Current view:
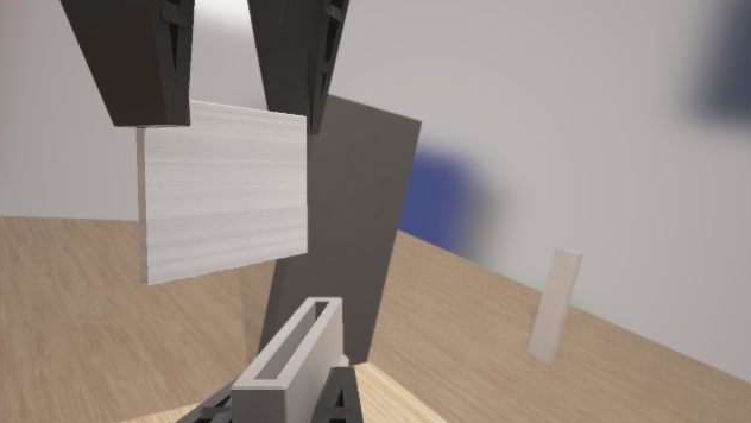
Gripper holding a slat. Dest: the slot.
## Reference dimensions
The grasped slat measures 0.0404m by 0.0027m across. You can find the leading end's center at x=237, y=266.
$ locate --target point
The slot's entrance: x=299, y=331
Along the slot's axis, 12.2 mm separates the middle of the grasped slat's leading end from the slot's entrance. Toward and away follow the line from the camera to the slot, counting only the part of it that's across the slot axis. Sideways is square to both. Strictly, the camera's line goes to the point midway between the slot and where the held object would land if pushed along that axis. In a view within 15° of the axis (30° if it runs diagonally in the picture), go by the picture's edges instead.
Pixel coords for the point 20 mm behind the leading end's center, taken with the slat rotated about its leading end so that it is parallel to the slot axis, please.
x=233, y=178
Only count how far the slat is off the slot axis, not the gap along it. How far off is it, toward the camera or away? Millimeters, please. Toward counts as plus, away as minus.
-12.7 mm
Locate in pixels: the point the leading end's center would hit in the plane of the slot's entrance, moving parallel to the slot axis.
x=239, y=318
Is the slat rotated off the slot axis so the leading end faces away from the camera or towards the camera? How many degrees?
1° towards
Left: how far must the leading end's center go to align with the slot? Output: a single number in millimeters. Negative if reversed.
-12.3
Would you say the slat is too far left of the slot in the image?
Yes
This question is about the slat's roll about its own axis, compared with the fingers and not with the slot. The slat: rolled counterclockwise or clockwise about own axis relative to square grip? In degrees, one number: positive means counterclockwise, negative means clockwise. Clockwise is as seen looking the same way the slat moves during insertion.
-14
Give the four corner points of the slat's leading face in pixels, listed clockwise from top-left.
x=140, y=284, x=299, y=252, x=307, y=253, x=148, y=286
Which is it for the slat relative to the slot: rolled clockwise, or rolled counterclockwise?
clockwise
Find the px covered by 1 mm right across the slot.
4.9
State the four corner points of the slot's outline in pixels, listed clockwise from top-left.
x=315, y=300, x=329, y=300, x=274, y=378, x=252, y=378
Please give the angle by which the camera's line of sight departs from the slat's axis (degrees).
78
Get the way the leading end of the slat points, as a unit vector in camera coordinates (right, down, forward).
[-0.01, 1.00, 0.06]
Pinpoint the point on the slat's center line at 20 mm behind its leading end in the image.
x=235, y=177
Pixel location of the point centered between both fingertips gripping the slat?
x=238, y=131
